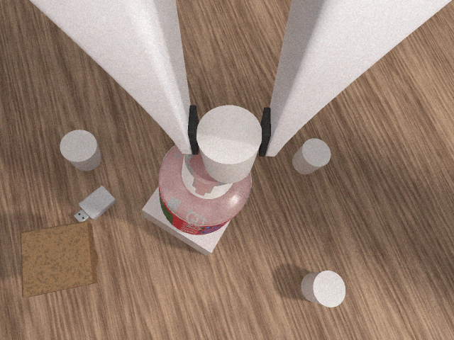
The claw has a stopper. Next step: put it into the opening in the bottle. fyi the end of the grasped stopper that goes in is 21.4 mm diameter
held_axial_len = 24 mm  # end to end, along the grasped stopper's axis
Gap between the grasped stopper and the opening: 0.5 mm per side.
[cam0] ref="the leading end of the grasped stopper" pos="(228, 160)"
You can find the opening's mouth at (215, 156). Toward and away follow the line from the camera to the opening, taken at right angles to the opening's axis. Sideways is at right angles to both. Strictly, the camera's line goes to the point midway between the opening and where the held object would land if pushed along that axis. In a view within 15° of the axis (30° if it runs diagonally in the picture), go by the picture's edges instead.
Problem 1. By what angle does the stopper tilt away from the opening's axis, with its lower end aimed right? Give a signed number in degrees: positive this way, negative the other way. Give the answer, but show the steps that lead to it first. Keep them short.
Lower end at (228, 160)
20 mm back along its center line: (229, 138)
If it were straight, that would be at (238, 141)
The difference has a component of 9.9 px left
At about 2.83 px/mm, that's 9.9 / 2.83 = 3.5 mm
Its top leans asin(3.5 / 20) = 10° that way, so its lower end points right
Final answer: 10
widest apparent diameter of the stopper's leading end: 49 px
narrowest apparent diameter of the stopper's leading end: 45 px
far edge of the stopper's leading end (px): (237, 140)
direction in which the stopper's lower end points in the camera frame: [-0.01, 0.36, 0.93]
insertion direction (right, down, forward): [-0.17, 0.31, 0.94]
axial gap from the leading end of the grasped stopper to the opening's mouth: 4.1 mm
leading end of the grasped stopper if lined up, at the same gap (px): (216, 152)
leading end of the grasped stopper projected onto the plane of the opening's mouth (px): (226, 163)
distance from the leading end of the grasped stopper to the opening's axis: 5.8 mm
